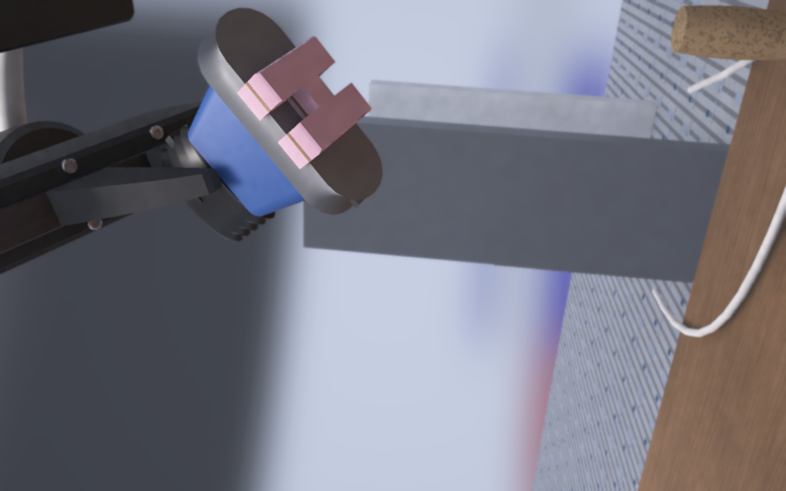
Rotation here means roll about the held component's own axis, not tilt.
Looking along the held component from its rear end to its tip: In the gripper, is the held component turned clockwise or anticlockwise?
Clockwise
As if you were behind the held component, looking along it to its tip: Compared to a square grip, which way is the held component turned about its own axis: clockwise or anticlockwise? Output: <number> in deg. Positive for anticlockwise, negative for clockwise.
-11
